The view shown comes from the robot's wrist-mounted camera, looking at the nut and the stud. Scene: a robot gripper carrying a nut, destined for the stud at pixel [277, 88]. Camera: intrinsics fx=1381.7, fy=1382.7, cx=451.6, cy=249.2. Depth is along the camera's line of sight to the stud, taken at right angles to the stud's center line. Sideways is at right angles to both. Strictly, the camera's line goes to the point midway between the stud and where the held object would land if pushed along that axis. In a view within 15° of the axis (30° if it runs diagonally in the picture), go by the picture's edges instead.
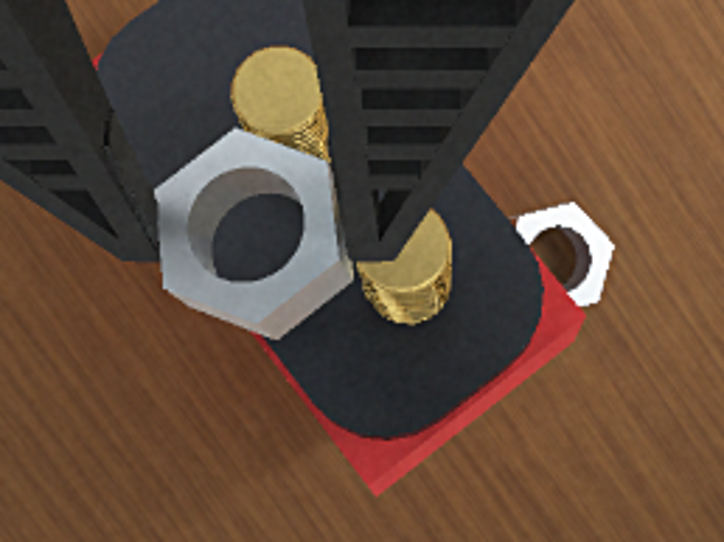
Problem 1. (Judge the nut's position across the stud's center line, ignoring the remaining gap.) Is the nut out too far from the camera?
No
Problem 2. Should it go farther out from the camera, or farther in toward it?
Farther out from the camera, 21 mm.
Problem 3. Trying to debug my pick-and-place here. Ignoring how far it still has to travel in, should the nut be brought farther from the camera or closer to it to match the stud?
Farther
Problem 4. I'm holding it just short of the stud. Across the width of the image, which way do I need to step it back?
To the right.
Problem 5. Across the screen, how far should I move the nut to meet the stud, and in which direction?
8 mm to the right
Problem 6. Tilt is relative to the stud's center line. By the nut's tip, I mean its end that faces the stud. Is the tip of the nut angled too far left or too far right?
Too far right
